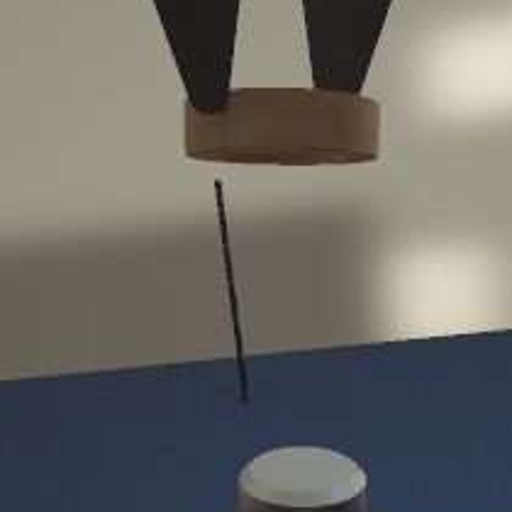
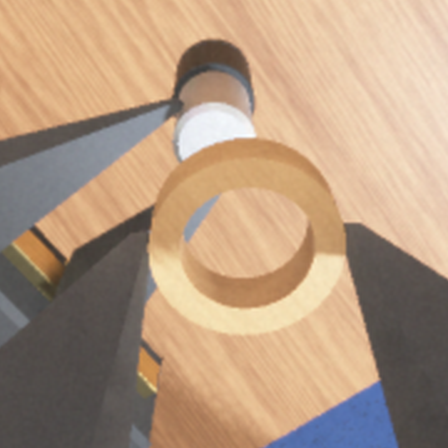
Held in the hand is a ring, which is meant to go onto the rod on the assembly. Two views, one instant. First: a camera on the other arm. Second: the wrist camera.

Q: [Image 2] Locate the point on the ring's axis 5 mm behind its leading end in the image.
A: [246, 236]
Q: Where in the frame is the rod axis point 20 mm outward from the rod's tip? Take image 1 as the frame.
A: [303, 372]
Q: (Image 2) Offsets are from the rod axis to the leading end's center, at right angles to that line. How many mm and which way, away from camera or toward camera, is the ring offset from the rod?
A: 9.8 mm toward the camera.
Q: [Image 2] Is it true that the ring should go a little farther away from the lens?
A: Yes
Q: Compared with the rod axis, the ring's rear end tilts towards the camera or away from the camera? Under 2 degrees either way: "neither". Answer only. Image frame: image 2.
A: neither
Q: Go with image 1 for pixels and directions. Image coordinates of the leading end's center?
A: [282, 158]
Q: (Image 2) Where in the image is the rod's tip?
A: [214, 144]
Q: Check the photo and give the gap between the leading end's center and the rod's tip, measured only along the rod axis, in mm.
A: 61.1
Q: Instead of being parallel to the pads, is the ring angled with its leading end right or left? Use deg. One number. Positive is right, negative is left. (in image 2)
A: 0
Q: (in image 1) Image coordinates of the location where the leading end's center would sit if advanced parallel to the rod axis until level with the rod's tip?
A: [281, 446]
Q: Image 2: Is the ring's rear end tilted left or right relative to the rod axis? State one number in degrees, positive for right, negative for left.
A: 0
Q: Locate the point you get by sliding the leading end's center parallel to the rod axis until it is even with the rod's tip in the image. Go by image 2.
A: [234, 113]
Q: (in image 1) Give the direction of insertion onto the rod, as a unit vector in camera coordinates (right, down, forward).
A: [-0.01, 0.98, 0.21]
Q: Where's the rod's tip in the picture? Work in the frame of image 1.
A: [302, 467]
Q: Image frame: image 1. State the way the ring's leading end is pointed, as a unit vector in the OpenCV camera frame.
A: [-0.01, 0.98, 0.20]
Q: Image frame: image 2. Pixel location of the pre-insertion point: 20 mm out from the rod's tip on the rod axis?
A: [214, 175]
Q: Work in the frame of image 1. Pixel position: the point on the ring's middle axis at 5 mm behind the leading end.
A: [282, 132]
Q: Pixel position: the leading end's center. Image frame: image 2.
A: [245, 222]
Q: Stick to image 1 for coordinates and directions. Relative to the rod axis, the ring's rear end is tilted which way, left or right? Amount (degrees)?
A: 0 degrees
